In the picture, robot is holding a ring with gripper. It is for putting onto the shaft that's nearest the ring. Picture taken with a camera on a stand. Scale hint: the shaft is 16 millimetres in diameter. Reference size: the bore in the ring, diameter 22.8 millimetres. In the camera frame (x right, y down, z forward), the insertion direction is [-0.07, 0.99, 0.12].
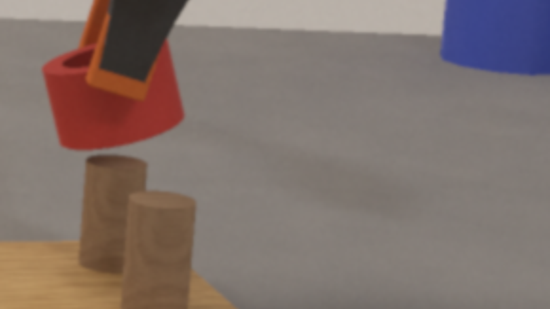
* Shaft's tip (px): (116,161)
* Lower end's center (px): (122,129)
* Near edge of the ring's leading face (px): (121,146)
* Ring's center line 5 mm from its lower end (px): (117,111)
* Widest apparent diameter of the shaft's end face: 62 px
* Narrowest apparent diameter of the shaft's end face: 14 px
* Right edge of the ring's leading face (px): (184,116)
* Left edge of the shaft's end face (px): (85,159)
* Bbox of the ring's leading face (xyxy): [60, 108, 184, 151]
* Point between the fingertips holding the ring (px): (108,76)
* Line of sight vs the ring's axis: 76°
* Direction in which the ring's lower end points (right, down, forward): [0.23, 0.96, 0.15]
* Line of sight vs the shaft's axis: 77°
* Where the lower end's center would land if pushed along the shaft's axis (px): (119,157)
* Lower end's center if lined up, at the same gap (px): (118,133)

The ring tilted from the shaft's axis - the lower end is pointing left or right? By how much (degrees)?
Right, 17°

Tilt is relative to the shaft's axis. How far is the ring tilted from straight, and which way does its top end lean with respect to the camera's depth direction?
3 degrees, top end toward the camera

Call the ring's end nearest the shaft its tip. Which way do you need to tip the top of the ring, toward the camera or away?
away

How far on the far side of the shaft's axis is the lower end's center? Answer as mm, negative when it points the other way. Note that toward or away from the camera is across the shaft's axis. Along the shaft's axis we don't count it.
6

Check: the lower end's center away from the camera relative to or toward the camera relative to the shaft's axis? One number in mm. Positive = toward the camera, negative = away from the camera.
-6

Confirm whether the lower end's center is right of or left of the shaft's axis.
Right

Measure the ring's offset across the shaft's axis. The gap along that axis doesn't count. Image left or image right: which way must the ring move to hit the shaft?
Image left
